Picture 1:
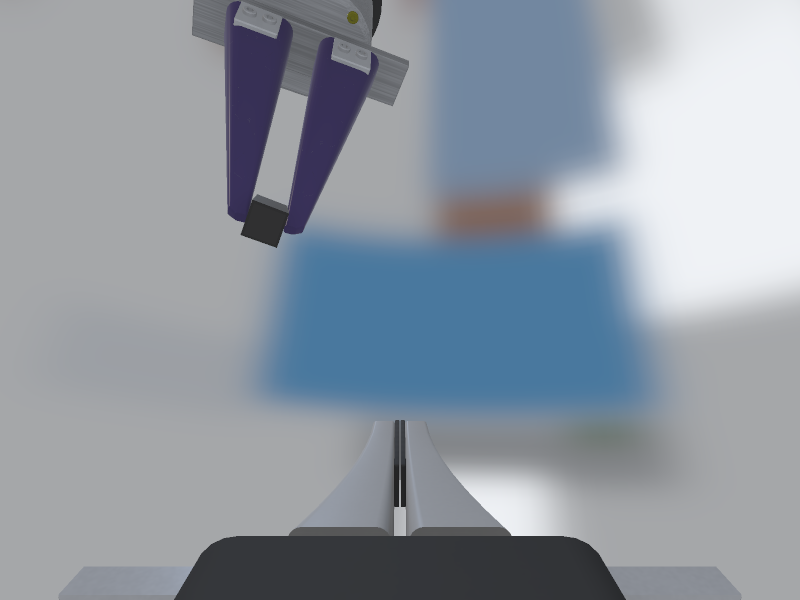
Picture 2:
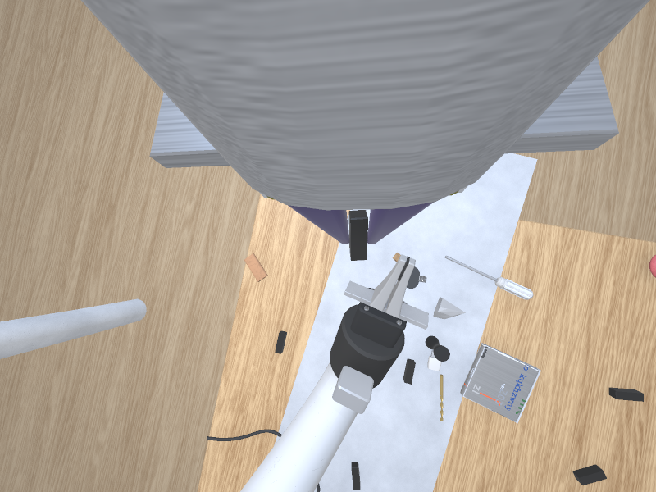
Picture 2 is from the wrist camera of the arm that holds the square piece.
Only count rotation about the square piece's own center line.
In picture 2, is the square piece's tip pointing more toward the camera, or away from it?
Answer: Away
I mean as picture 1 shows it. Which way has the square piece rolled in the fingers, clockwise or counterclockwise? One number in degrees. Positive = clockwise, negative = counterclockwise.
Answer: 6
